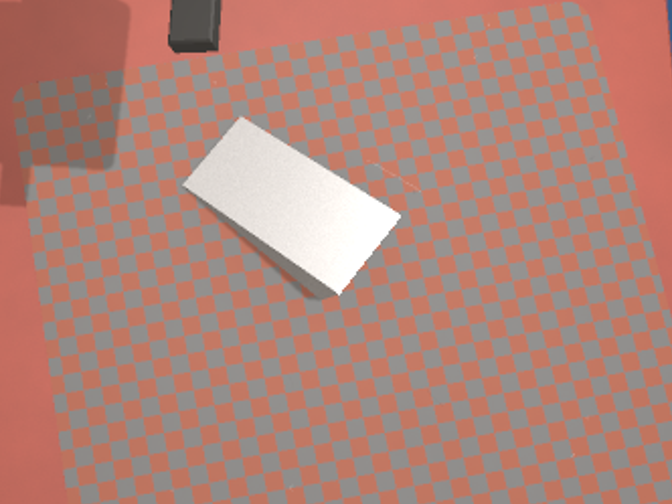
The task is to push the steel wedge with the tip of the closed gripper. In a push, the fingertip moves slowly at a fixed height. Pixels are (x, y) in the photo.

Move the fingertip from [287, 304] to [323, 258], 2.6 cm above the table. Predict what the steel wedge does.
It slides, and turns counterclockwise by about 15° (seen from above).

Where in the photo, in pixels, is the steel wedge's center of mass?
[304, 219]

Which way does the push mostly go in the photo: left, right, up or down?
up
